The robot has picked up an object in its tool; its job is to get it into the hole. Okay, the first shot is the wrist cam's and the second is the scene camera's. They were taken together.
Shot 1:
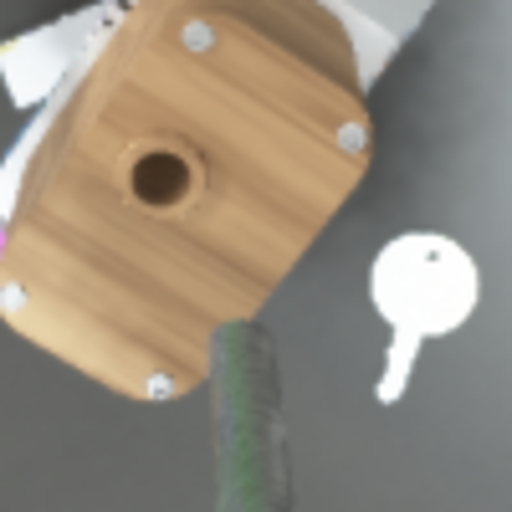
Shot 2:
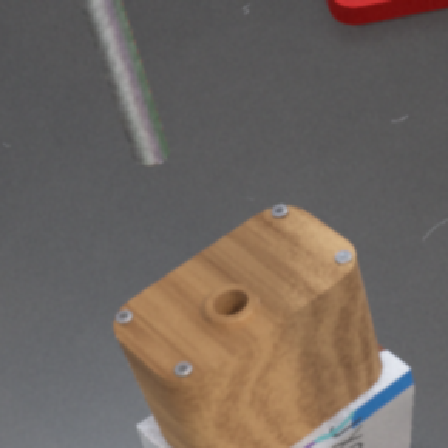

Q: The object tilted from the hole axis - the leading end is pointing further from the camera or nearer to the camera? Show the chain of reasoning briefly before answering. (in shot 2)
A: If it were straight, the object would be seen about 56° from end-on
It's seen about 64° from end-on
Its back end leans 64 - 56 = 8° further from the camera, so its leading end points nearer to the camera
=> Nearer
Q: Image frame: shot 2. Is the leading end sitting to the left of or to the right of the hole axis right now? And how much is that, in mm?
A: Left, 6.0 mm
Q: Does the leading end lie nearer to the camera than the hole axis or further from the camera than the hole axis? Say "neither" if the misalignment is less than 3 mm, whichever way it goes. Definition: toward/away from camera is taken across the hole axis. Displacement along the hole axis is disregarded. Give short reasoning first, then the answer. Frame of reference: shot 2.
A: Shot 2: leading end at (153, 158), hole at (230, 302)
Shot 1: leading end at (240, 342), hole at (160, 179)
Let g be the gap along the axis, d the offset away from shot 2's camera, and s the offset to the right in shot 2
s ≈ -6.0 mm
In shot 2 it looks 39.5 mm out along the axis: 0.76 g + 0.66 d + 0.01 s = 39.5
In shot 1 it looks 13.1 mm across the axis (right is positive): 0.63 d - 0.77 s = 13.1
Solving: g = 40.4 mm, d = 13.5 mm
=> Further
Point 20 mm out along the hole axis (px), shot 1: (156, 231)
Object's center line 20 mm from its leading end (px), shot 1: (249, 433)
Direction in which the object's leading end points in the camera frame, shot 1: [-0.08, -0.55, 0.83]
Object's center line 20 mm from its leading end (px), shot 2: (128, 83)
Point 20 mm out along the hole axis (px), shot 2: (210, 245)
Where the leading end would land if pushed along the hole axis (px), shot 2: (198, 279)
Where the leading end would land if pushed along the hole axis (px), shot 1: (238, 223)
